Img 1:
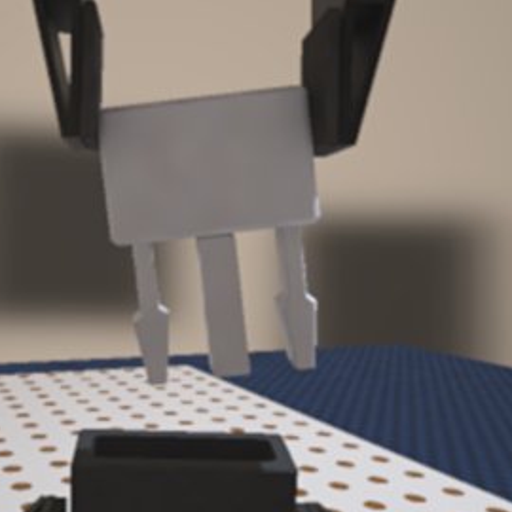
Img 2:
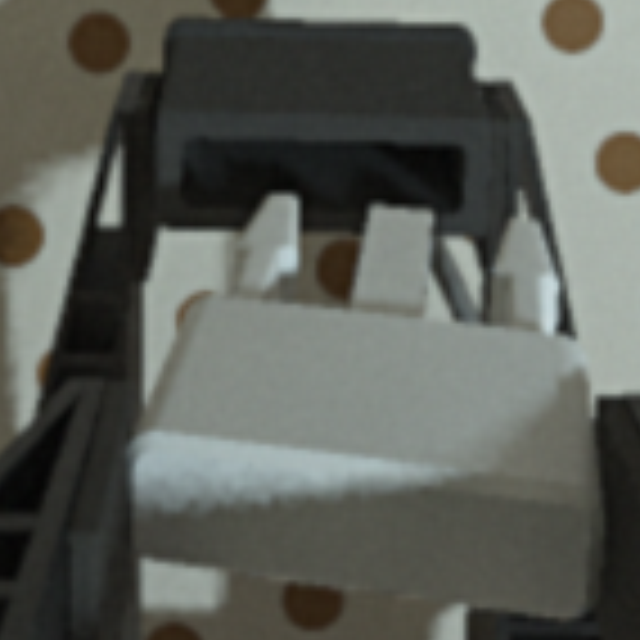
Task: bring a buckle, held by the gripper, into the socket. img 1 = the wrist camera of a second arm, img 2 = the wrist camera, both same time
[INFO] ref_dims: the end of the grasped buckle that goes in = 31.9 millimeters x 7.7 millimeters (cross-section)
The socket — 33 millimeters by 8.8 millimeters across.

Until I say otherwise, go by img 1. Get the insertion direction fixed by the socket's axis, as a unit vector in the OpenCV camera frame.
[-0.03, 1.00, 0.08]

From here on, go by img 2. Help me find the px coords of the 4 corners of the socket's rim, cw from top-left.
(181, 136), (466, 143), (463, 215), (180, 208)

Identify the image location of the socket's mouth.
(323, 176)

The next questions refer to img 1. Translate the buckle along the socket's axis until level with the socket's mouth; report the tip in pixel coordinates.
(226, 449)

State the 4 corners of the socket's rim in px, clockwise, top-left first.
(93, 434), (269, 438), (278, 461), (88, 457)

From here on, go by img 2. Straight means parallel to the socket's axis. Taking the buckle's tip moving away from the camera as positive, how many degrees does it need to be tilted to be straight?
-3°

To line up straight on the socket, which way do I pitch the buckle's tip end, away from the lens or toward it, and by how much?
Toward the lens, 3°

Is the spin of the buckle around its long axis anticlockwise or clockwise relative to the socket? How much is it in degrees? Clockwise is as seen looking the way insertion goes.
clockwise, 1 degree

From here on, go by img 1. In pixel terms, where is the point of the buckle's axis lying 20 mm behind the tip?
(217, 259)

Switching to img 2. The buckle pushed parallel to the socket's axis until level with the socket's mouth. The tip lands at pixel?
(391, 180)

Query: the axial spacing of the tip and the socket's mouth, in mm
15 mm

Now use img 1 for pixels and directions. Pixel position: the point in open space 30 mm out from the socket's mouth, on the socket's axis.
(187, 283)

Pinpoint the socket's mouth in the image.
(182, 447)

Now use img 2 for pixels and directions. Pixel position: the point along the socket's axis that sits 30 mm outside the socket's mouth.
(330, 313)

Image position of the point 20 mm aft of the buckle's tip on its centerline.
(385, 338)

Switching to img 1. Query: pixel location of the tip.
(229, 369)

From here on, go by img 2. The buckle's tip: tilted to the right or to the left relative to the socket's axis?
right

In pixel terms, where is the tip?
(400, 242)

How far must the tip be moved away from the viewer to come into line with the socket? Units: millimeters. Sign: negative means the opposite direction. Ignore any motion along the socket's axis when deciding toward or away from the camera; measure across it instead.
-1

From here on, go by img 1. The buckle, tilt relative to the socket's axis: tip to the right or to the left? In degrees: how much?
right, 8 degrees
